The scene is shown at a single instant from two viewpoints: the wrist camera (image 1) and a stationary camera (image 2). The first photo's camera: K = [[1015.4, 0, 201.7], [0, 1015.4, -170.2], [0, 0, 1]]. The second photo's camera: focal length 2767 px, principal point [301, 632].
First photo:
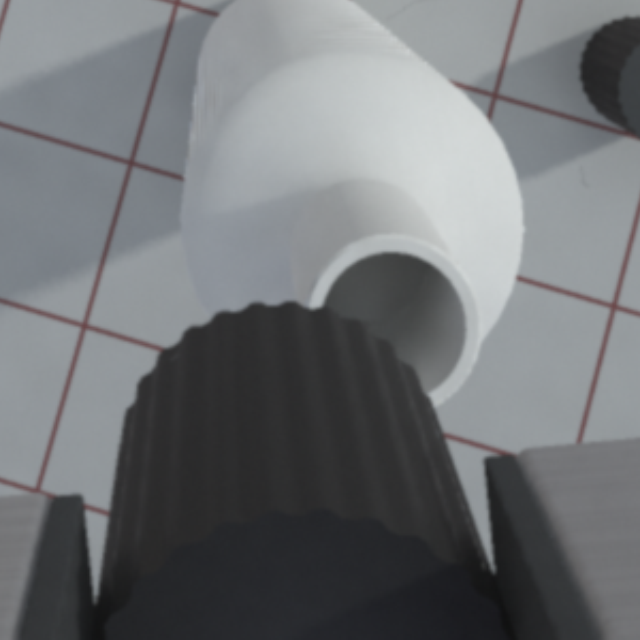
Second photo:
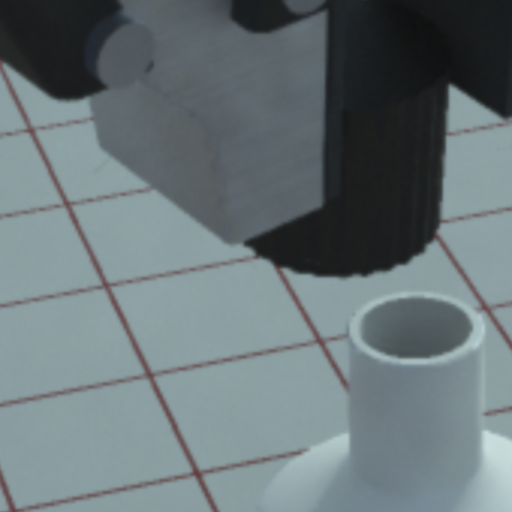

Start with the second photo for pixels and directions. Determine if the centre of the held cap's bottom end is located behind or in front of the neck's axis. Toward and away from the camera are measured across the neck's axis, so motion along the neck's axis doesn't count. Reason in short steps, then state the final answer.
The second photo: leading end at [335, 216], neck at [415, 327]
The first photo: leading end at [280, 459], neck at [392, 326]
Let g be the gap along the axis, d the offset away from the second photo's camera, and s the offset to the right in the second photo
s ≈ -6.3 mm
In the second photo it looks 8.8 mm out along the axis: 0.84 g + 0.54 d + 0.01 s = 8.8
In the first photo it looks -7.8 mm across the axis (right is positive): 0.82 d + 0.57 s = -7.8
Solving: g = 13.9 mm, d = -5.1 mm
Answer: In front

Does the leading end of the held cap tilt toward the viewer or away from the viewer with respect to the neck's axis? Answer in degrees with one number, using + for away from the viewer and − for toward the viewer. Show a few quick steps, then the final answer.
Leading end at [335, 216]
10 mm back along its center line: [339, 107]
If it were straight, that would be at [332, 102]
The difference has a component of 4.9 px toward the viewer
At about 6.29 px/mm, that's 4.9 / 6.29 = 0.8 mm
Its back end leans asin(0.8 / 10) = 5° that way, so its leading end points away from the viewer
Answer: 5

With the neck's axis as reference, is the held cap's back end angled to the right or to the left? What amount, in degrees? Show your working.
Leading end at [335, 216]
10 mm back along its center line: [339, 107]
If it were straight, that would be at [332, 102]
The difference has a component of 7.2 px to the right
At about 13.08 px/mm, that's 7.2 / 13.08 = 0.6 mm
Its back end leans asin(0.6 / 10) = 3° that way, so its leading end points to the left
Answer: 3° right
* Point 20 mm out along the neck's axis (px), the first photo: [469, 517]
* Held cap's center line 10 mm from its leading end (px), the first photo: [296, 618]
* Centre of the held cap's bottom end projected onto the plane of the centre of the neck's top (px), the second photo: [340, 363]
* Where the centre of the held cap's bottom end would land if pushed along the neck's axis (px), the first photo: [267, 339]

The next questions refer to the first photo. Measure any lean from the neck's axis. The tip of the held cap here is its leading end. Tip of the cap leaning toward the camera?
Yes

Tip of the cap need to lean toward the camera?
No
